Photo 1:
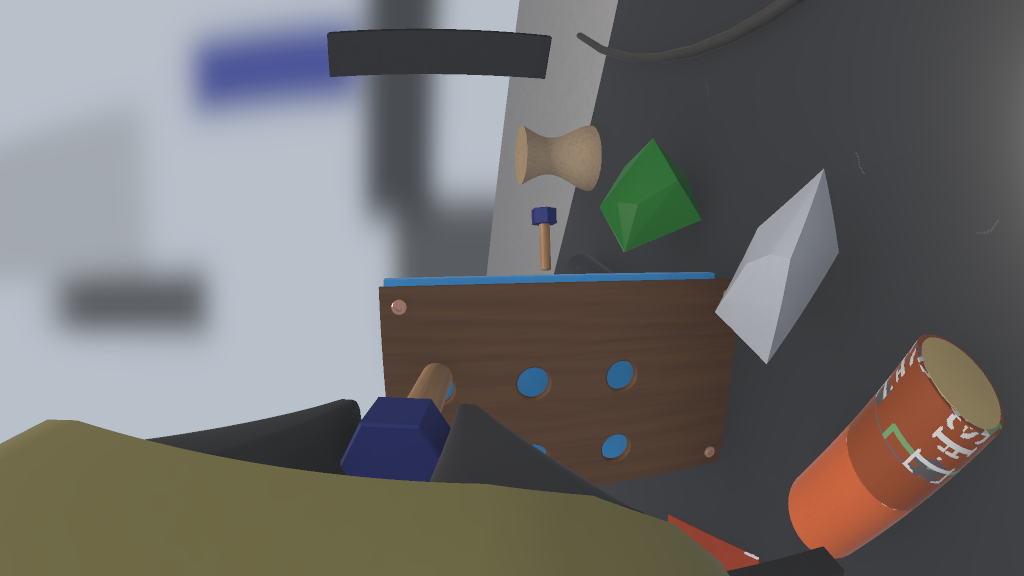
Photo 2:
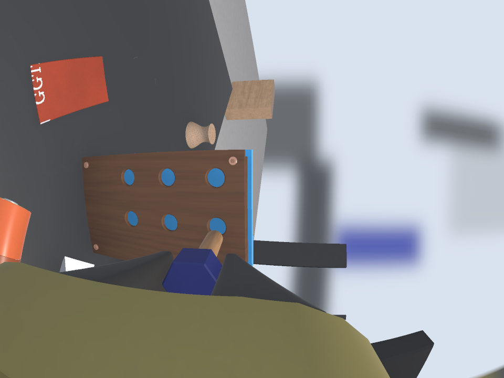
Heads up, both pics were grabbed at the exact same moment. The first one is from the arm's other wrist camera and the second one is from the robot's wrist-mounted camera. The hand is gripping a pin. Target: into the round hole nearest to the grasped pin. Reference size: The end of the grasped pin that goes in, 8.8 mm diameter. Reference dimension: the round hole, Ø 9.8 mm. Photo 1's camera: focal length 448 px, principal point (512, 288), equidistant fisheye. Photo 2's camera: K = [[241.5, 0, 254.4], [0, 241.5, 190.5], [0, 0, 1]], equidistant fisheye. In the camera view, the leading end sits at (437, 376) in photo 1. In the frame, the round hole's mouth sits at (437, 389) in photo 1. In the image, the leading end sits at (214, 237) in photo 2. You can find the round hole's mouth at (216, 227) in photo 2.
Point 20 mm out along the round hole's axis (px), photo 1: (439, 417)
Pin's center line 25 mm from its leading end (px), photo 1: (420, 412)
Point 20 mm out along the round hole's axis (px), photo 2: (202, 239)
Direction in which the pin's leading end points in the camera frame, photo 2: [0.00, -0.15, 0.99]
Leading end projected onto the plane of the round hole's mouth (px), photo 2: (216, 235)
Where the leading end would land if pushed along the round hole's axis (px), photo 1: (437, 373)

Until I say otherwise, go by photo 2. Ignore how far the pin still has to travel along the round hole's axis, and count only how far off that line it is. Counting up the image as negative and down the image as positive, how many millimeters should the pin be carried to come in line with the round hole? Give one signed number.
-4.9 mm

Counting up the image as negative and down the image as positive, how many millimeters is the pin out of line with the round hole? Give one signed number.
+4.9 mm

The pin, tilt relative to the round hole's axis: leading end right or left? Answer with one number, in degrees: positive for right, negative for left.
-10.7

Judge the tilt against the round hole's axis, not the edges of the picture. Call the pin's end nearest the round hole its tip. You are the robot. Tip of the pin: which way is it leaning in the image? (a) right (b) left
b
